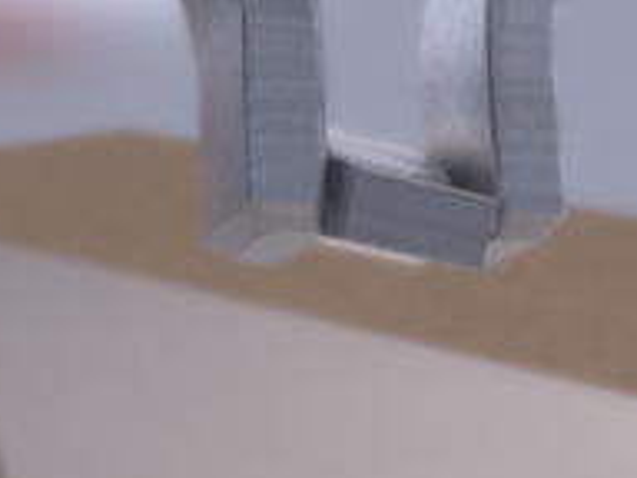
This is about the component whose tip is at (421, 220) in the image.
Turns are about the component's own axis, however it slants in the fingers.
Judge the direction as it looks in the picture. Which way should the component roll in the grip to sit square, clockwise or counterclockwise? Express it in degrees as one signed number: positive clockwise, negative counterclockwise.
-10
